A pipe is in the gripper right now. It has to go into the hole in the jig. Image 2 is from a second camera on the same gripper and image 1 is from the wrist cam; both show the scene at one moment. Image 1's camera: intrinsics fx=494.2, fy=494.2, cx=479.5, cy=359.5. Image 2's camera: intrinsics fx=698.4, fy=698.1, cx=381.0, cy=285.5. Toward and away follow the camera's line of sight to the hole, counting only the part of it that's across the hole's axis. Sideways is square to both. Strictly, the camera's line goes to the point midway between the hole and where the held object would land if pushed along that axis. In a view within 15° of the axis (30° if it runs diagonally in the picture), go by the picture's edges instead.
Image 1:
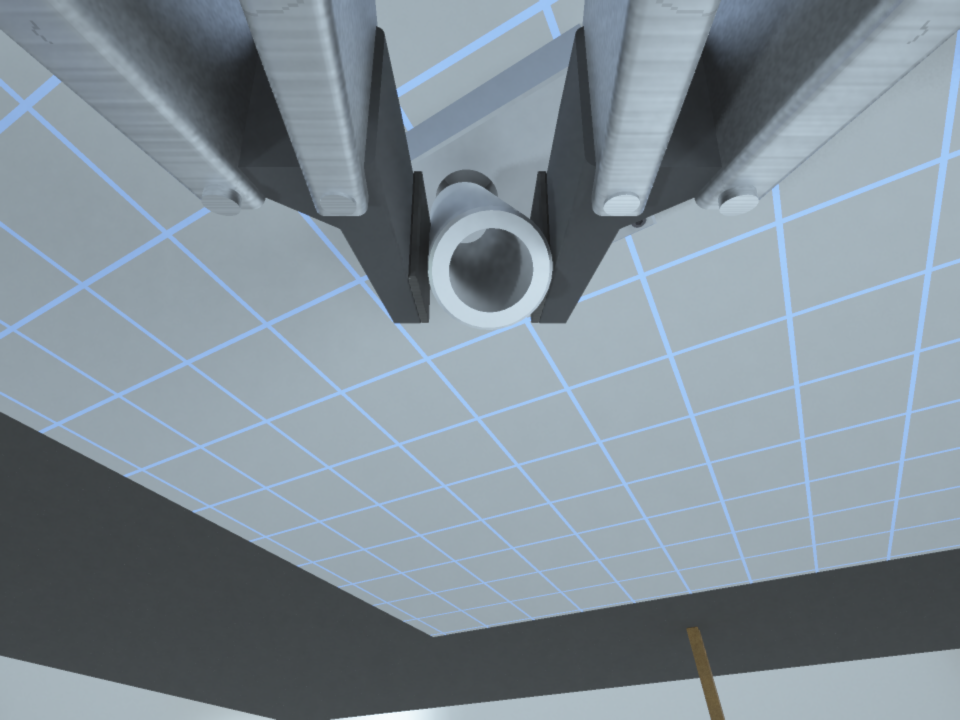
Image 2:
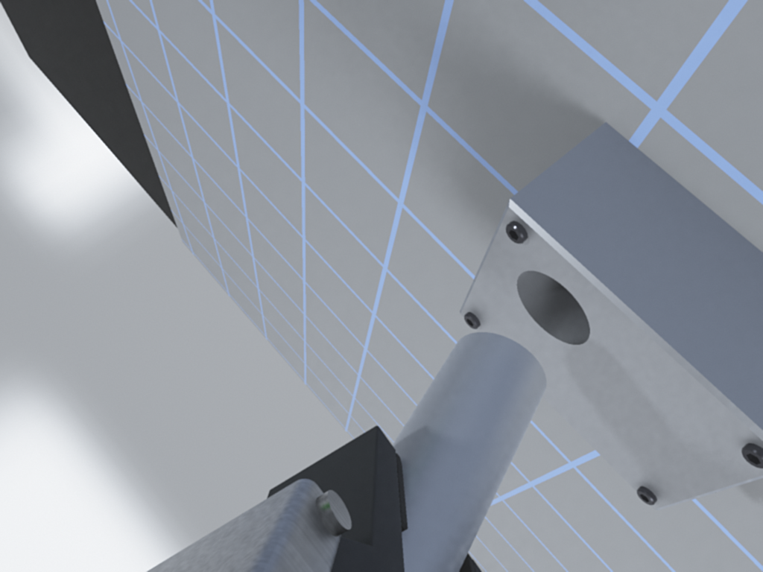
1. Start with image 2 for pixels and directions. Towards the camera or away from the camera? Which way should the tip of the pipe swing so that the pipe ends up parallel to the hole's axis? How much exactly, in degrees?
towards, 18°

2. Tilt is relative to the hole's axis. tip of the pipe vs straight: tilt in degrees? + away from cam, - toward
+18°

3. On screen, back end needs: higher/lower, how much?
Higher, 14°

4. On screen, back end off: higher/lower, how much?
Lower, 14°

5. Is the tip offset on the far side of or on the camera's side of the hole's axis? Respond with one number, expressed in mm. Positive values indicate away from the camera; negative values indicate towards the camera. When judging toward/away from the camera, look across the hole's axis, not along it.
-5
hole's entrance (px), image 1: (467,200)
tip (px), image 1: (465,219)
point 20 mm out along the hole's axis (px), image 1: (465,230)
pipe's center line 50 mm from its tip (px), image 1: (479,247)
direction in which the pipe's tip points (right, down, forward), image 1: [-0.09, -0.38, 0.92]
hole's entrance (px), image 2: (552,308)
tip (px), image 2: (498,369)
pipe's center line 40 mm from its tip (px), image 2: (415,520)
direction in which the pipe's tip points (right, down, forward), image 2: [0.48, -0.60, 0.64]
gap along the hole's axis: 22 mm
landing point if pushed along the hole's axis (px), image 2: (566,308)
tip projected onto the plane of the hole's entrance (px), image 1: (466,185)
